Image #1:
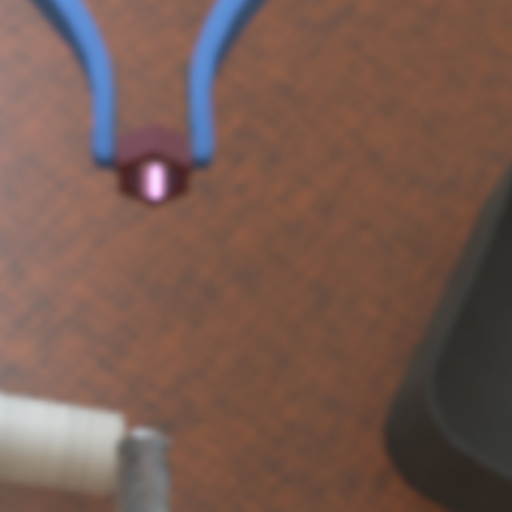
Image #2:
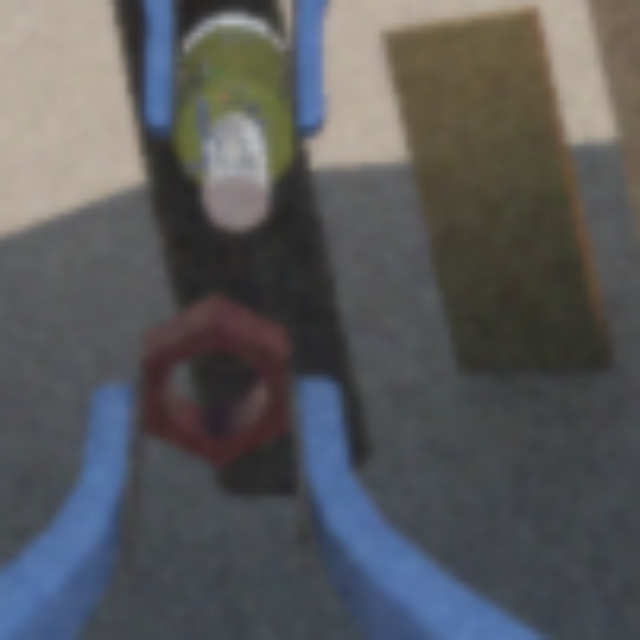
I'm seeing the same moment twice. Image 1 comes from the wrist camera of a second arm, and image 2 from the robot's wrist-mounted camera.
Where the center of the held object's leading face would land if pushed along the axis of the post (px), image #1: (159, 432)
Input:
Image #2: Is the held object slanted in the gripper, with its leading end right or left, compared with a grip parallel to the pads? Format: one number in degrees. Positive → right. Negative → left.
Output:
1
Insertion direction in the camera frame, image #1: [0.03, 0.63, -0.78]
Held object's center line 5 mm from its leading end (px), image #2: (215, 387)
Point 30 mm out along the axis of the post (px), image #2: (240, 301)
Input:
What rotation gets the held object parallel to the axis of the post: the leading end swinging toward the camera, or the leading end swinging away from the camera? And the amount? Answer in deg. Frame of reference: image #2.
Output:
Toward, 2 degrees
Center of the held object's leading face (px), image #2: (216, 365)
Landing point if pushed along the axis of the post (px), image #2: (216, 179)
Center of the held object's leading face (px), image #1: (153, 180)
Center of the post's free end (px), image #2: (237, 201)
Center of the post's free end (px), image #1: (142, 444)
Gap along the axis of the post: 5.15 cm
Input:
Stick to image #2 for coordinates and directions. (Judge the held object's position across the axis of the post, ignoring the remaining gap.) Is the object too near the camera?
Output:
Yes
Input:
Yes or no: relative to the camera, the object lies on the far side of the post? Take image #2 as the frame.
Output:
No
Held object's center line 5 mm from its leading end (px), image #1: (153, 159)
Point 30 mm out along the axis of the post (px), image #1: (140, 287)
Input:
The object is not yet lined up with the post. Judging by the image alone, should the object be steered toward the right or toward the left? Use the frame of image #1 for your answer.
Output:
Toward the left
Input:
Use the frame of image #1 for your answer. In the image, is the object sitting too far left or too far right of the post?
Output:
Right
